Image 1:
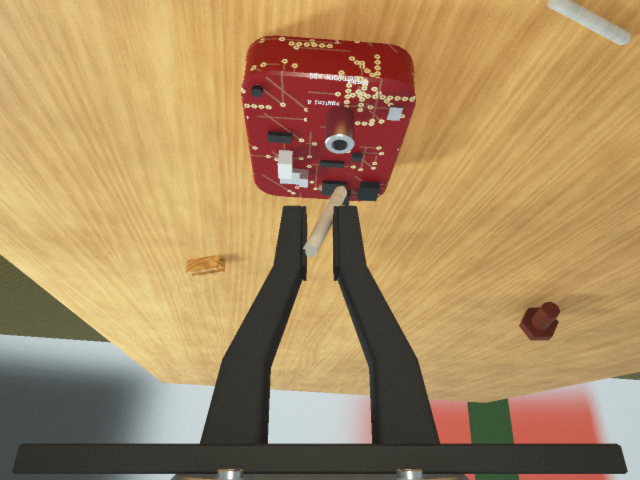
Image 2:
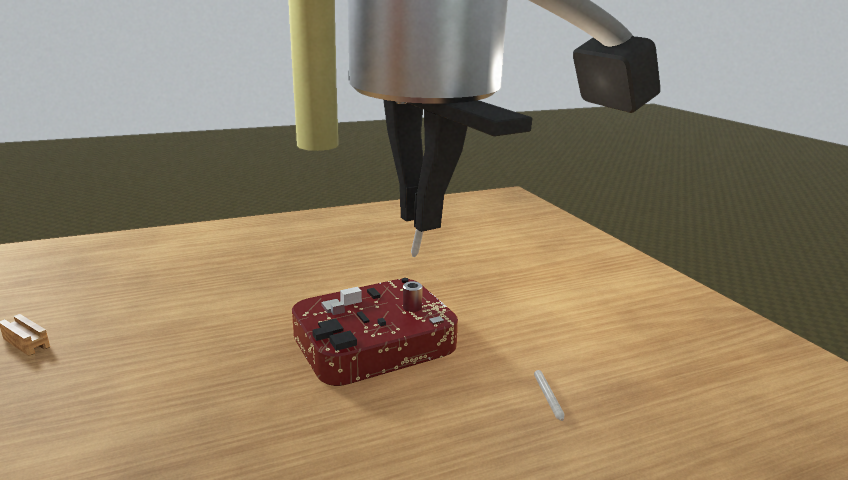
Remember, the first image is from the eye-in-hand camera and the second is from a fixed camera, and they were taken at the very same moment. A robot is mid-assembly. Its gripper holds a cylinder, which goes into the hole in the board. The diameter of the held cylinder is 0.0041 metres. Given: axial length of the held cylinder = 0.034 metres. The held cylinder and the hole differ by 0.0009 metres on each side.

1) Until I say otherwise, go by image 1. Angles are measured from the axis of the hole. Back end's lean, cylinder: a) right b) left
b
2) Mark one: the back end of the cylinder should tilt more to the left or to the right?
right
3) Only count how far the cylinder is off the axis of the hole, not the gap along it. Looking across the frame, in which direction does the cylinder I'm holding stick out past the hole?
To the right.
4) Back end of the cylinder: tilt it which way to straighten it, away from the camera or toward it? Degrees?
Away from the camera, 25.2°
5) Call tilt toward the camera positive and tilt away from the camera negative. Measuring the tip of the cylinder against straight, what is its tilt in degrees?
-25.2°
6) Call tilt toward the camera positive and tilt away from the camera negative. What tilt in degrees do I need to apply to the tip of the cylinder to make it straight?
+25.2°
